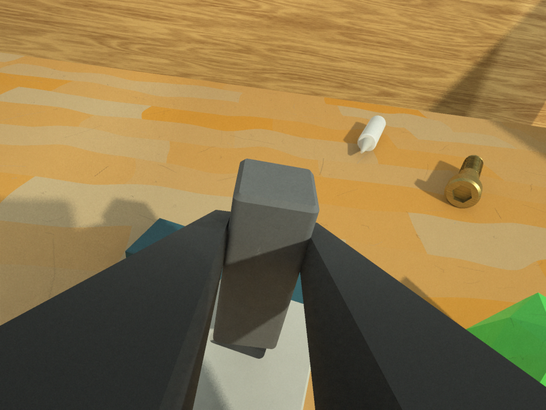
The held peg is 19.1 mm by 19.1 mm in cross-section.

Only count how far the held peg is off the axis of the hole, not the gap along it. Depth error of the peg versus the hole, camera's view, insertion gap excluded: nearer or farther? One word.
nearer

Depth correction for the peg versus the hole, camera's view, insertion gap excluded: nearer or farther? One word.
farther

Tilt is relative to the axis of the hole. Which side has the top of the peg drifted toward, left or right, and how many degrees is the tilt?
Right, 2°

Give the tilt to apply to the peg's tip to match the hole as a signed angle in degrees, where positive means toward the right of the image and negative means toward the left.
+2°

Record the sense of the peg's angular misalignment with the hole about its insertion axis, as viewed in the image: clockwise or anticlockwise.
anticlockwise

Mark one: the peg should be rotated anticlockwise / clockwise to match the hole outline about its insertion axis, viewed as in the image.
clockwise

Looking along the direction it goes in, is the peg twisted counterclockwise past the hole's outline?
Yes.
